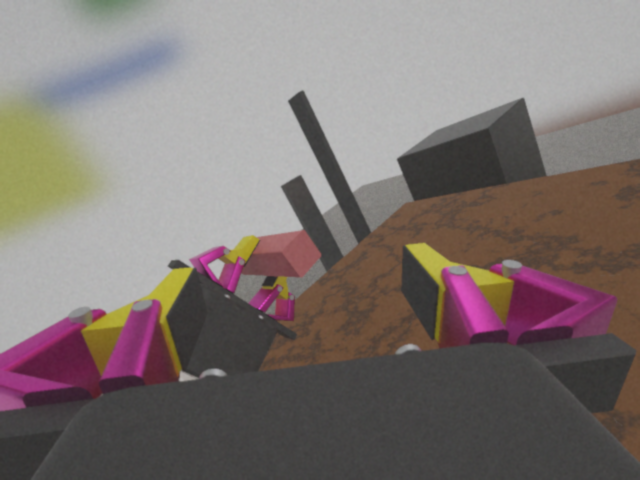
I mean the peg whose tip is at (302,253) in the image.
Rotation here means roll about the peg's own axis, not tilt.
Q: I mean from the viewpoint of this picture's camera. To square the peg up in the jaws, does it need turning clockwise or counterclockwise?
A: counterclockwise

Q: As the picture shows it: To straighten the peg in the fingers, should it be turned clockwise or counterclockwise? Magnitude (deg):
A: 16° counterclockwise

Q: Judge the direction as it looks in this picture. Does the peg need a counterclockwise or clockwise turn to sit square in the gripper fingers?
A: counterclockwise
